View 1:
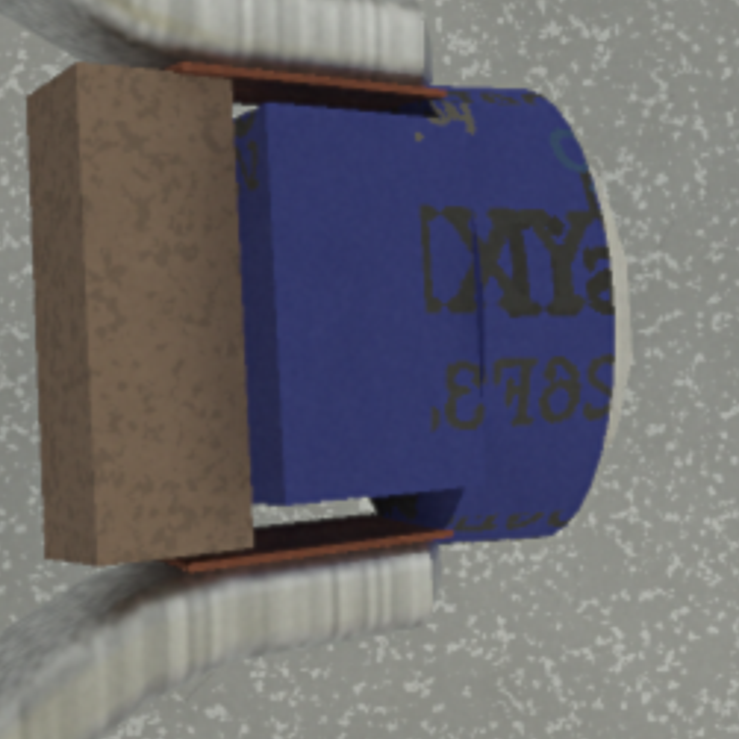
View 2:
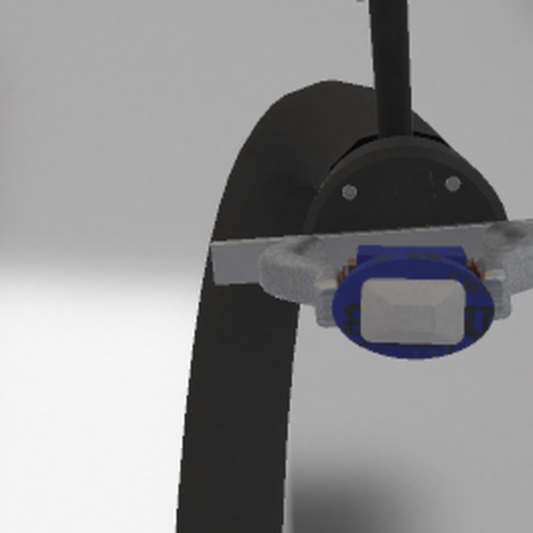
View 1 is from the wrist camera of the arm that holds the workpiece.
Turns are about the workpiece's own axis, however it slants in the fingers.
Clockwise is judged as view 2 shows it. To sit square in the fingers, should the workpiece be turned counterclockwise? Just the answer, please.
yes
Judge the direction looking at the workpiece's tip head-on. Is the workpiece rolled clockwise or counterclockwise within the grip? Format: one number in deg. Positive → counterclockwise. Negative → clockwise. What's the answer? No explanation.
-5
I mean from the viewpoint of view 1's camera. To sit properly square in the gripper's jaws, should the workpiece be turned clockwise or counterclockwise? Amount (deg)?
clockwise, 5°
